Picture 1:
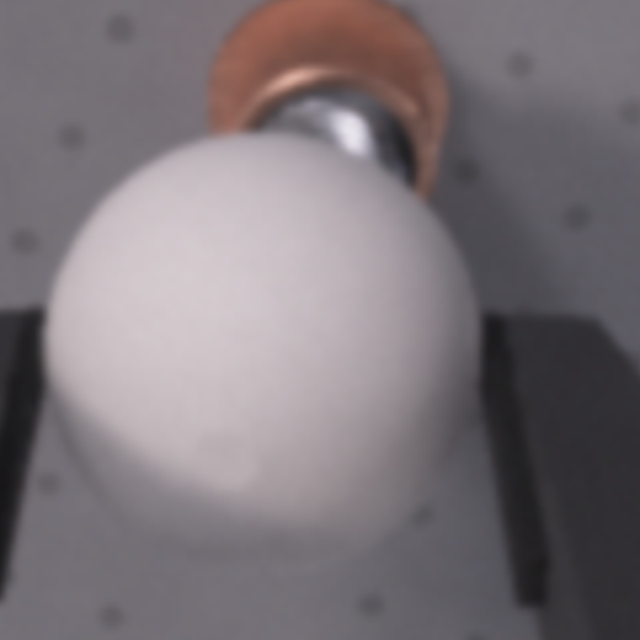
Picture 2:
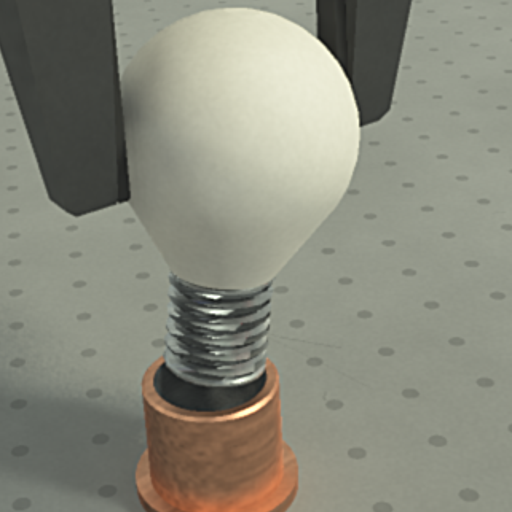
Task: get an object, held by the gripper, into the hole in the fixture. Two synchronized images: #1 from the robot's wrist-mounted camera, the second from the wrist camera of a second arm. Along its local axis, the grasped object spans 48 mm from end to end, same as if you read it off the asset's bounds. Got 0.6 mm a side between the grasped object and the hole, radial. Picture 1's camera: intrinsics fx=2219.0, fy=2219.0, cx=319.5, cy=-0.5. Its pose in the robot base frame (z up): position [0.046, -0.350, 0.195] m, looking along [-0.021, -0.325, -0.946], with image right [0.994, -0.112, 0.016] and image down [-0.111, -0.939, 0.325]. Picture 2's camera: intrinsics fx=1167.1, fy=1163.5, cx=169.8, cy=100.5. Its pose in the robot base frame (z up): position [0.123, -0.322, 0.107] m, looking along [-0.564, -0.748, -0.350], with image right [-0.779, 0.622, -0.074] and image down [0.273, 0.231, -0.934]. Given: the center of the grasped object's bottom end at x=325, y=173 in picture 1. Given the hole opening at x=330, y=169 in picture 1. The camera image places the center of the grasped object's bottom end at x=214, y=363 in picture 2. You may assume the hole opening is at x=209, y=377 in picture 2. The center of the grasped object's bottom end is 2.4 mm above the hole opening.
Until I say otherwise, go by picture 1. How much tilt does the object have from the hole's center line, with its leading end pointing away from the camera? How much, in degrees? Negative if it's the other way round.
0
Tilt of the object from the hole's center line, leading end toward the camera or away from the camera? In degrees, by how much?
0°
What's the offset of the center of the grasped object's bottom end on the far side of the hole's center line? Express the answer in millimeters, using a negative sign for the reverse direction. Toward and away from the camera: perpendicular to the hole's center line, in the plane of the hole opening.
-0.7
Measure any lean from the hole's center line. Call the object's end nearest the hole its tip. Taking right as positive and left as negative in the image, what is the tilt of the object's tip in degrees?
9°
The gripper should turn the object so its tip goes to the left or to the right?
So the tip goes to the left.
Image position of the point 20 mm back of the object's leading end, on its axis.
x=289, y=275
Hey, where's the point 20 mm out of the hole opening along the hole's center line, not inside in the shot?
x=335, y=270
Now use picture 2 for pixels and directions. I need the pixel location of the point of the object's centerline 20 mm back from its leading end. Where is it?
x=225, y=223
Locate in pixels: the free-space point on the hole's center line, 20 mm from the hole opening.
x=200, y=244
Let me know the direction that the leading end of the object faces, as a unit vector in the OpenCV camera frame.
[-0.06, 0.96, 0.27]
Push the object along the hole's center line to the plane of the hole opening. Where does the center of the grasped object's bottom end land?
x=215, y=378
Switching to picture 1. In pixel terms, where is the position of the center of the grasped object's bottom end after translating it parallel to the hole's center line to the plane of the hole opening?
x=324, y=162
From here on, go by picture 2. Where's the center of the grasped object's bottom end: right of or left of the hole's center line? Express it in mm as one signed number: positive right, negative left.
0.8
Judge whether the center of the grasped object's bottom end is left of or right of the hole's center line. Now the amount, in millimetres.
Right, 0.8 mm
